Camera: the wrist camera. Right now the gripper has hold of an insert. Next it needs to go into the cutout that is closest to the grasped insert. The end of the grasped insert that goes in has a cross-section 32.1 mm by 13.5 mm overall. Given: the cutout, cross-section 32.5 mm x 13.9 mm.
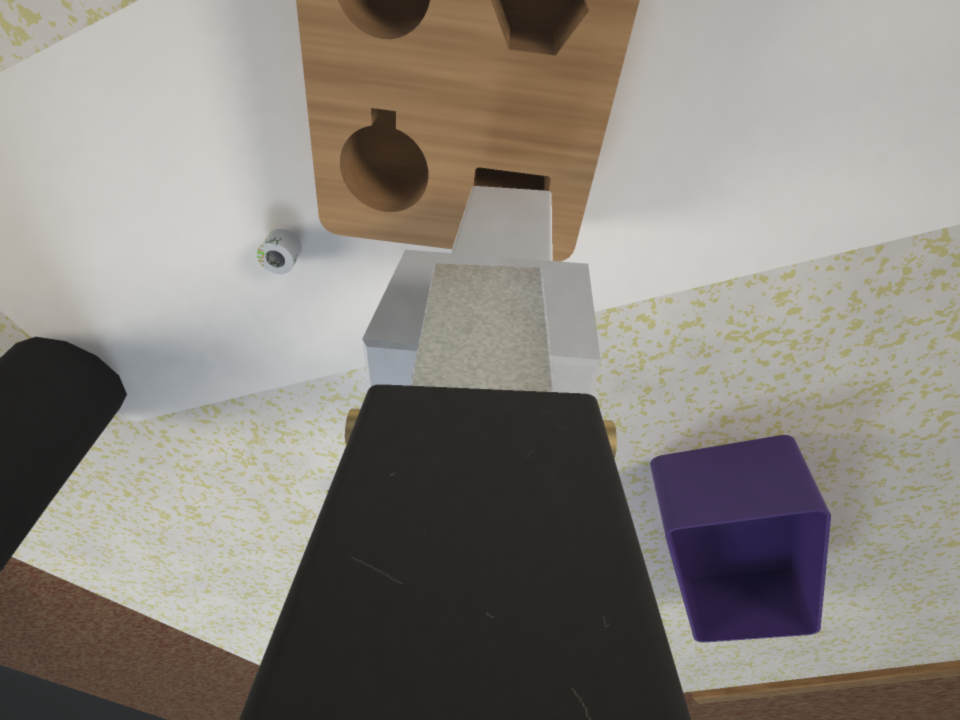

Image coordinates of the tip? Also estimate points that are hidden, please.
(510, 203)
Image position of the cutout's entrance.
(511, 187)
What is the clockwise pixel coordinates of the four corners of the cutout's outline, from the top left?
(475, 166), (551, 176), (545, 207), (472, 197)
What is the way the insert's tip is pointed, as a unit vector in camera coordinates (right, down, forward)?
[0.10, -0.60, 0.79]
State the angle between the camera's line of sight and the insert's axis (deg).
21
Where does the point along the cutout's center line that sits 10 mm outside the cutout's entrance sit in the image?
(510, 197)
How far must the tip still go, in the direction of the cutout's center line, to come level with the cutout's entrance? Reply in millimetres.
16 mm
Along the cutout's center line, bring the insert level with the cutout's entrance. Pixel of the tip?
(511, 187)
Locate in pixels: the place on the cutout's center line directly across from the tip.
(510, 203)
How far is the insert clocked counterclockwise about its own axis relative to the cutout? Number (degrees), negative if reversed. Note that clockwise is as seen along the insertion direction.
5
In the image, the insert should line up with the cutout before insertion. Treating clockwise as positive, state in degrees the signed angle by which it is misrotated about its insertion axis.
-5°
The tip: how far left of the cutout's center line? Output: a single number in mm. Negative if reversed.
0
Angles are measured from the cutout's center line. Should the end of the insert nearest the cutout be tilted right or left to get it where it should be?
left
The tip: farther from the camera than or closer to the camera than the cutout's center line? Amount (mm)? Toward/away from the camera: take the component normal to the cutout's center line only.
0 mm
